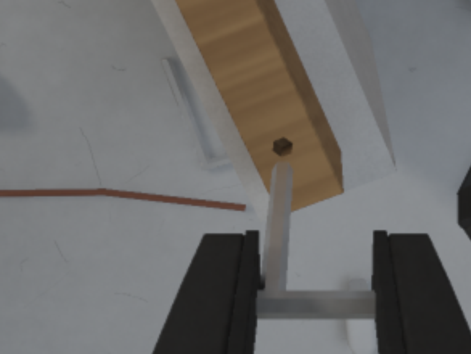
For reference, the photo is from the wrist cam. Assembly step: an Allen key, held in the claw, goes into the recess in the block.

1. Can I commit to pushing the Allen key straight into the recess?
No. Twist the Allen key 22.4 degrees counterclockwise, as seen from its tail end. Then push it straight in.
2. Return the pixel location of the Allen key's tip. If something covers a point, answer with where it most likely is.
(282, 169)
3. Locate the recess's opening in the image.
(282, 147)
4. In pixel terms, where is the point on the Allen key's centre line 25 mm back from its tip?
(277, 230)
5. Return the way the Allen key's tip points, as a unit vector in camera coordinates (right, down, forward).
[0.00, -0.33, 0.94]
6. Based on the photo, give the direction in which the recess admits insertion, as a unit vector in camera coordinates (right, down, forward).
[0.00, -0.33, 0.94]
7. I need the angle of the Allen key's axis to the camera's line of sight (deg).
27.0 degrees
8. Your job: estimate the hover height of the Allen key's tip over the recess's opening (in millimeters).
11.8 mm
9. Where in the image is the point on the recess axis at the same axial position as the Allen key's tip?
(280, 170)
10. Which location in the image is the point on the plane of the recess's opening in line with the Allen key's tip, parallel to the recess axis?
(284, 145)
